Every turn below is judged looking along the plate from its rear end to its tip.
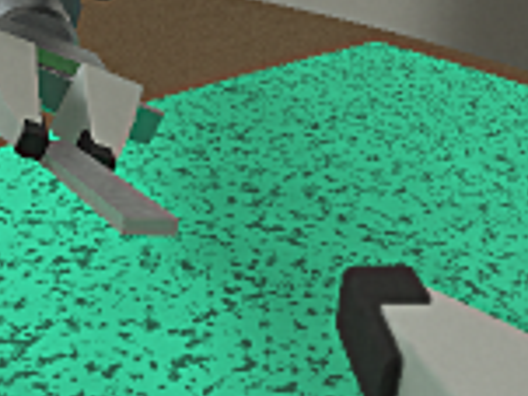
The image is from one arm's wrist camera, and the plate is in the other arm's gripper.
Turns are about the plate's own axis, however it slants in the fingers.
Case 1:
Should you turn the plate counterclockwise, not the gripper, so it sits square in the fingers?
yes

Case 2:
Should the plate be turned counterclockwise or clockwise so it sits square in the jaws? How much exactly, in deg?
counterclockwise, 14°
